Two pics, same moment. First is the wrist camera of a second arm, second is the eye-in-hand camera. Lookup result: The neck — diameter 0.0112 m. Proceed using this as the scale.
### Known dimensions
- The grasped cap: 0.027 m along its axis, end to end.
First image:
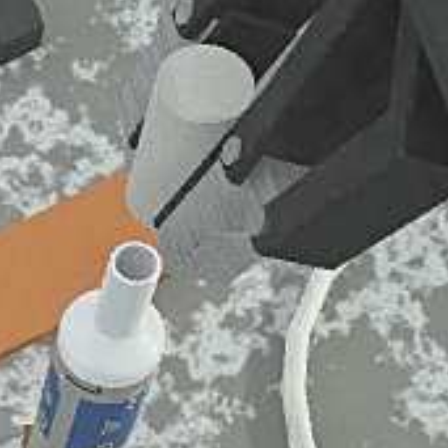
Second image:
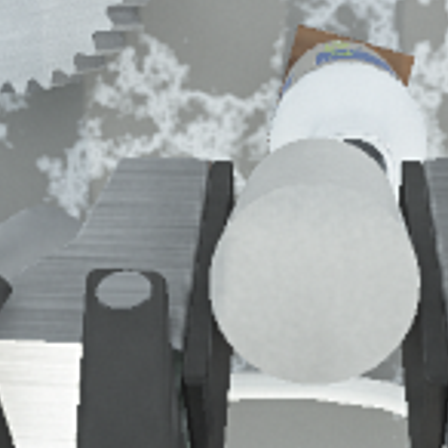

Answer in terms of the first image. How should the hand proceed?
Shift the grasped cap 2.2 mm left and 3.9 mm to the far side. Then slide it straight on.
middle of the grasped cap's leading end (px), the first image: (169, 197)
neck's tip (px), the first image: (135, 263)
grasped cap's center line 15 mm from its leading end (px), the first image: (188, 137)
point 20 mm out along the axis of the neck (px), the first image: (159, 192)
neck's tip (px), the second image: (353, 173)
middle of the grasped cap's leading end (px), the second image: (318, 216)
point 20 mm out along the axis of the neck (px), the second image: (358, 208)
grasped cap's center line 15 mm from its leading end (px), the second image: (316, 250)
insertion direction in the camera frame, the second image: [0.00, -0.11, 0.99]
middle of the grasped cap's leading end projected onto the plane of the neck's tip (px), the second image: (318, 173)
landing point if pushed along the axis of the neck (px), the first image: (141, 280)
